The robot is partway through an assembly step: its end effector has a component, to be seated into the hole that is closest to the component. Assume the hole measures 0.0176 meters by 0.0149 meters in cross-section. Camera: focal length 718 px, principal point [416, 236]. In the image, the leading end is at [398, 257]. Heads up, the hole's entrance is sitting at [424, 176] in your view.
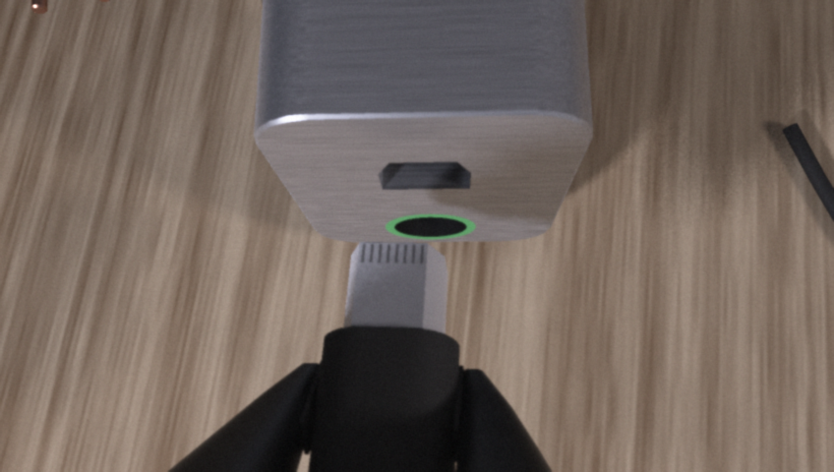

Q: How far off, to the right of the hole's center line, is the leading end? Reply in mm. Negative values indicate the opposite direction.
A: -4.7
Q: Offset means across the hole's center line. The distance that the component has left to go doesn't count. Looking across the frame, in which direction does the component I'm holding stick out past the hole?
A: To the left.
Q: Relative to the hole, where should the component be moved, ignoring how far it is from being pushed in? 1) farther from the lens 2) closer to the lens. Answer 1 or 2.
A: 1
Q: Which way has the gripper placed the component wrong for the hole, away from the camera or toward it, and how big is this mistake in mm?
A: Toward the camera, 2.0 mm.
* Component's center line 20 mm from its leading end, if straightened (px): [397, 369]
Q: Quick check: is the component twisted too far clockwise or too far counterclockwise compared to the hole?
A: counterclockwise
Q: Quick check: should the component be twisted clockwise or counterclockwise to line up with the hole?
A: clockwise
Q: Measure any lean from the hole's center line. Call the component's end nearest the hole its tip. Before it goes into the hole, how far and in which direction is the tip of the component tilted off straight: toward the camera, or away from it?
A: 9° away from the camera
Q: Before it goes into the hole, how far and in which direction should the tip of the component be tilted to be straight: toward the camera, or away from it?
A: 9° toward the camera
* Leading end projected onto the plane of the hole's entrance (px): [399, 172]
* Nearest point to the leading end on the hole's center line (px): [424, 260]
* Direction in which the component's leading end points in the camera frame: [0.06, -0.91, 0.41]
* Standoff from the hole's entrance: 16.5 mm
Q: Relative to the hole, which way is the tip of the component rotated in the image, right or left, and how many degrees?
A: Right, 4 degrees
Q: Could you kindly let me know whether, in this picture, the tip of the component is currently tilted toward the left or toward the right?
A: The tip is tilted toward the right.
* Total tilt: 10°
